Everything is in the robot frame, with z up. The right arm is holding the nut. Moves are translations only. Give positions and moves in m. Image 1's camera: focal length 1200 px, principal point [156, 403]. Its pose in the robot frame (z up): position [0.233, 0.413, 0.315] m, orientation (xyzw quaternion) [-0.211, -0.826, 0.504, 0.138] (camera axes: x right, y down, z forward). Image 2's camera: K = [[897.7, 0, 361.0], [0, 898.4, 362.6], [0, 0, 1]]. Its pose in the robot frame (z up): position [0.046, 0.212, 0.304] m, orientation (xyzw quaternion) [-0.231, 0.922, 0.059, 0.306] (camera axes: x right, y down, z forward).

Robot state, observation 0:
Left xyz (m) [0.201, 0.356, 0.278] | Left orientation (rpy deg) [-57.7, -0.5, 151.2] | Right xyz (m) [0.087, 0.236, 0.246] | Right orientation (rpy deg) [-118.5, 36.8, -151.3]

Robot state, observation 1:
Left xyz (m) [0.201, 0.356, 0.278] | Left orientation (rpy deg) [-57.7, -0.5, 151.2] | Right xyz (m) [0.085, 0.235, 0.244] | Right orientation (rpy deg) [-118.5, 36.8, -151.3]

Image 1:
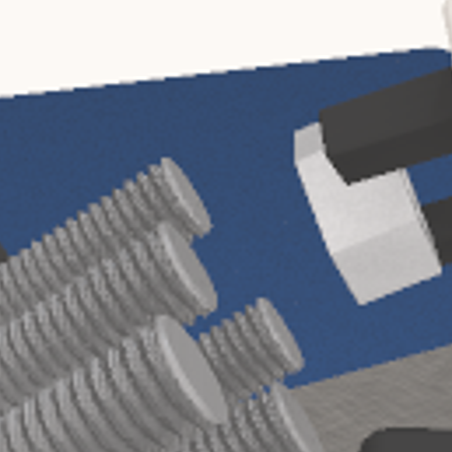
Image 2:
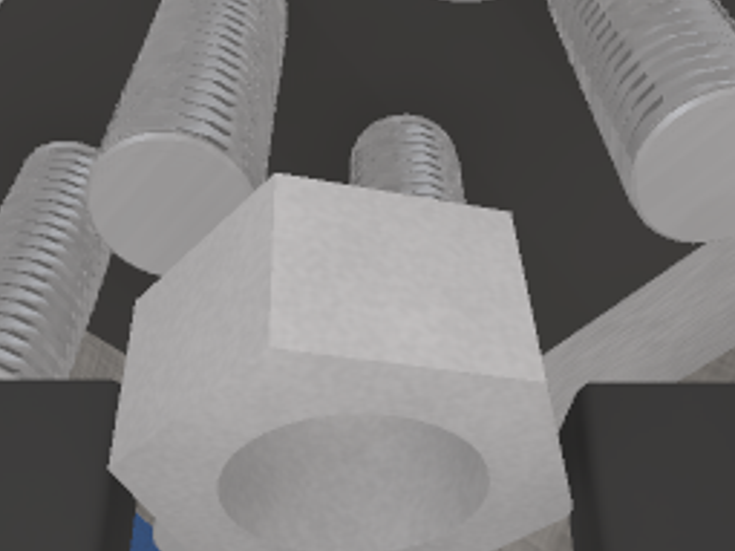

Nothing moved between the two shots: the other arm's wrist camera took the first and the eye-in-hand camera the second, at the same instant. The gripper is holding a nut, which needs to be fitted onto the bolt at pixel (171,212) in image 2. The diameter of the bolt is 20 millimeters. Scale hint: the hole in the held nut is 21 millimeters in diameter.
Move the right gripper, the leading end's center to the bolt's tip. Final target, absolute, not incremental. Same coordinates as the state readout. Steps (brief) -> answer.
Now at [0.085, 0.235, 0.244]
Move by [0.031, 0.001, -0.004]
x: 0.085 + 0.031 = 0.116
y: 0.235 + 0.001 = 0.236
z: 0.244 - 0.004 = 0.240
Final answer: [0.116, 0.236, 0.240]

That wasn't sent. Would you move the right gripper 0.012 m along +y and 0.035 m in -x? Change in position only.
[-0.035, 0.012, 0.000]
